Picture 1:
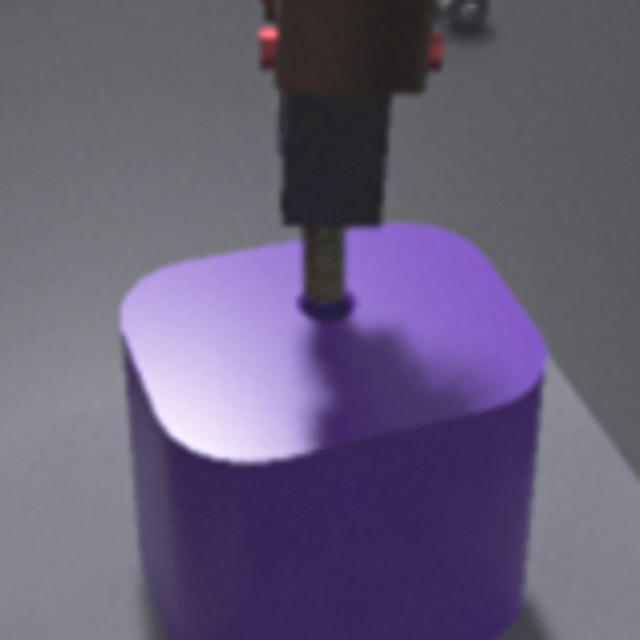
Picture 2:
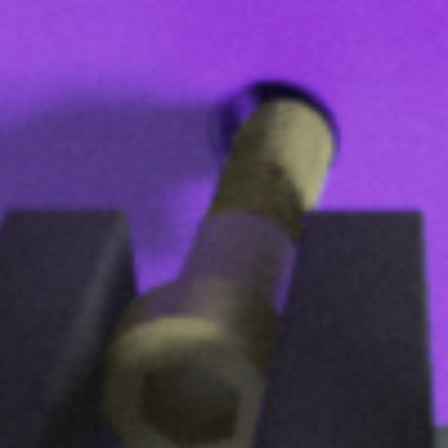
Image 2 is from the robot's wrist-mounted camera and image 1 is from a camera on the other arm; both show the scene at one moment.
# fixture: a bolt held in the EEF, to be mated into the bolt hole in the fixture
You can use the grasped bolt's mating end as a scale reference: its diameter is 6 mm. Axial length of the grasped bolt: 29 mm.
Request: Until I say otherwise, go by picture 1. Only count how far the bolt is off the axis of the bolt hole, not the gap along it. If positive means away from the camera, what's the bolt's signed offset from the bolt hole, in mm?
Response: +1.0 mm
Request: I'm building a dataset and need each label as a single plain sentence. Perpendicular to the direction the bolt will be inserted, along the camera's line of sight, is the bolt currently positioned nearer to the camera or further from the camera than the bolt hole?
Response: It is positioned further from the camera.
